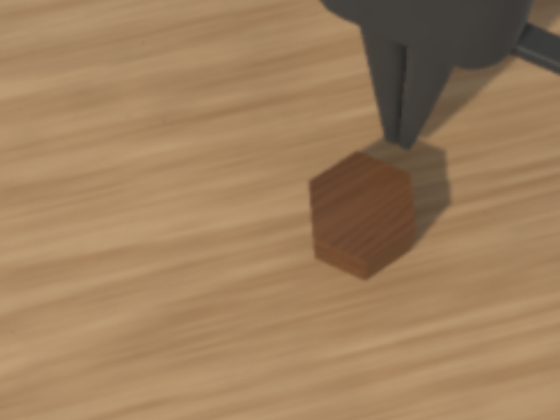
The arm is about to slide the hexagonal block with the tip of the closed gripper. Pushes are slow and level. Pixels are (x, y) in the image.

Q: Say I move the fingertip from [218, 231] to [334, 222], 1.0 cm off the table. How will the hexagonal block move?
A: It slides along with almost no turn.

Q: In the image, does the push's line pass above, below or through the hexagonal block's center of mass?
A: Through it

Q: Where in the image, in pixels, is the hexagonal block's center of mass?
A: [361, 216]
